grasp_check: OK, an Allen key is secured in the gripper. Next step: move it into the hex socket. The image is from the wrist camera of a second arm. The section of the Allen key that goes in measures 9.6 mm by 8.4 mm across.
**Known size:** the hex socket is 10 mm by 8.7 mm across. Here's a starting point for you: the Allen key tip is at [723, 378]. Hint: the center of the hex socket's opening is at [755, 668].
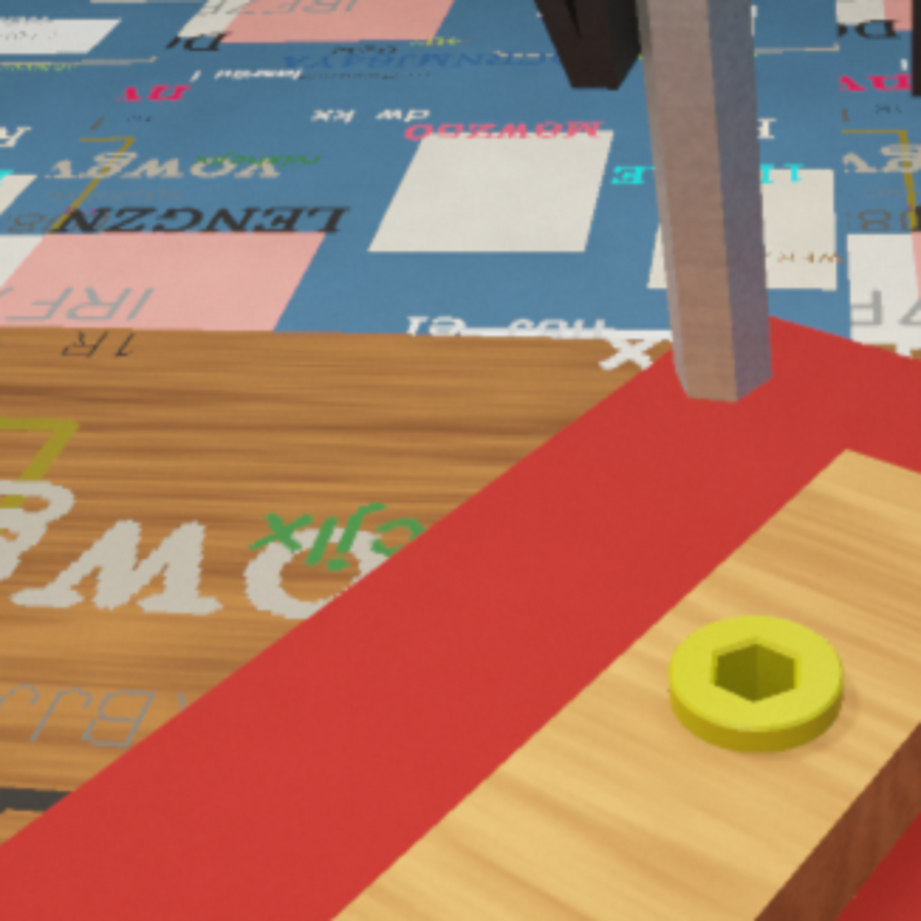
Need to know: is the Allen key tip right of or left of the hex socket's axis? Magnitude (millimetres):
Left, 3.6 mm

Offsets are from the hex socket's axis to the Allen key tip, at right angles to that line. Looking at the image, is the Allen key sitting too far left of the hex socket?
Yes

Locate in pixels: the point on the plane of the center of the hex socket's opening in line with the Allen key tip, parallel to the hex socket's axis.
[722, 668]

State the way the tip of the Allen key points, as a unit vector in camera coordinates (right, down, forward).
[0.14, 0.74, 0.66]

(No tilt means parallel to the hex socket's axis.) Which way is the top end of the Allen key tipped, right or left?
It's tipped left.

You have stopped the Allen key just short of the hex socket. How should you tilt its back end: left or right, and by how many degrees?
Right, 3.8°

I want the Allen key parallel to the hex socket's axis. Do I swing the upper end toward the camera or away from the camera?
Away

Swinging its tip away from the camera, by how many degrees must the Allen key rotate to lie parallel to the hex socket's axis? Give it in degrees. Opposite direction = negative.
-5.4

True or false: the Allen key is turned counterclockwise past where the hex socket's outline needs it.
True

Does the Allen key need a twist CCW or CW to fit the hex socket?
It needs an 18.7° twist CW.

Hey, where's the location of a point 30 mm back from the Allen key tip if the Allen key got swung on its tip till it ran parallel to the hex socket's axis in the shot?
[724, 73]

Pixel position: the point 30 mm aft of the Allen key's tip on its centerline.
[700, 88]
